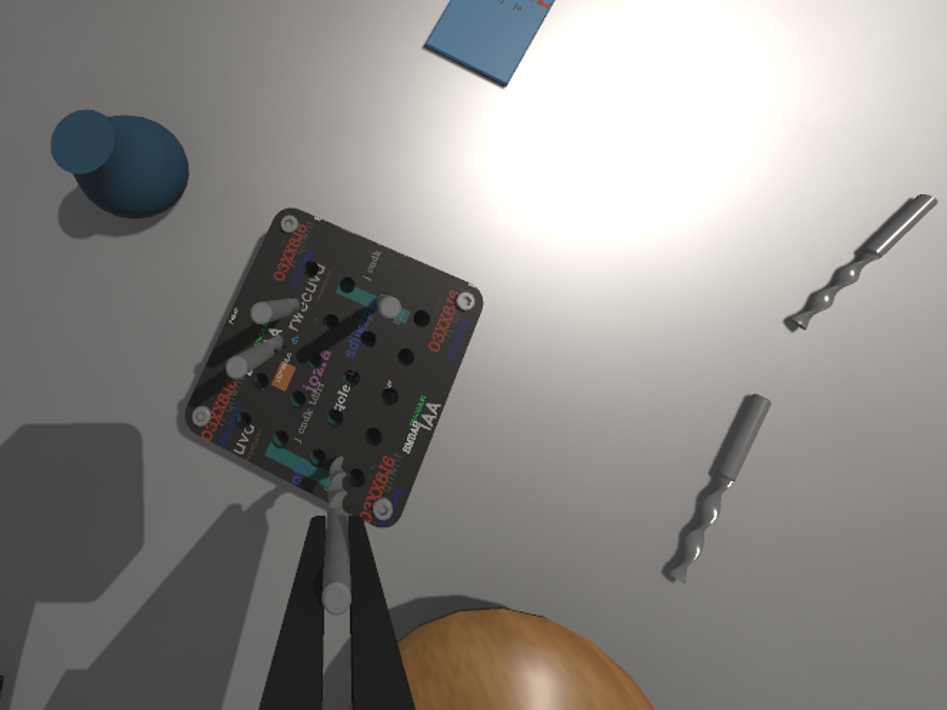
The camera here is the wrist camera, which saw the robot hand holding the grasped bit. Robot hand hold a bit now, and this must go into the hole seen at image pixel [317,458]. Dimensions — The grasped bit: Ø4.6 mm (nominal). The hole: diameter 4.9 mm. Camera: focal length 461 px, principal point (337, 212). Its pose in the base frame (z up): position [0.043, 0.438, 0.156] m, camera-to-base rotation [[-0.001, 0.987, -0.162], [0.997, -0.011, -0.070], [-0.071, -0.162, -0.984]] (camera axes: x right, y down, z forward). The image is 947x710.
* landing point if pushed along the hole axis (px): (338, 461)
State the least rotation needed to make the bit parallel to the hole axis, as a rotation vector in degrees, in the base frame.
[4, 0, 0]
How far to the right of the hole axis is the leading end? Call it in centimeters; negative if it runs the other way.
0.6
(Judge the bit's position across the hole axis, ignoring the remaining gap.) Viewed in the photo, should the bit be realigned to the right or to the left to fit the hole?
Left
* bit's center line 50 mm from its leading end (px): (336, 569)
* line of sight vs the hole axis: 20°
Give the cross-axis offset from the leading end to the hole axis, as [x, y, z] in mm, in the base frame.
[-0.5, -5.9, 0.0]
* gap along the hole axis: 0.2 cm
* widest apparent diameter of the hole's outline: 18 px
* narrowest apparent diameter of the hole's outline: 17 px
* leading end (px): (337, 463)
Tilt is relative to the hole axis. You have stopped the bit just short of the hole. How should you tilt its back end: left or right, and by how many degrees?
Left, 4°
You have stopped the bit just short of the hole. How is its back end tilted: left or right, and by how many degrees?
Right, 4°
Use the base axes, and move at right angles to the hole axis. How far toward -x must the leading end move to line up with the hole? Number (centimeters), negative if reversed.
0.1
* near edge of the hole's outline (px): (320, 449)
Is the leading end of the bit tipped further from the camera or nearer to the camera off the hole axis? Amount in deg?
further, 1°
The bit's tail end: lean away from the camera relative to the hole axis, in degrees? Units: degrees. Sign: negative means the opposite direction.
-1
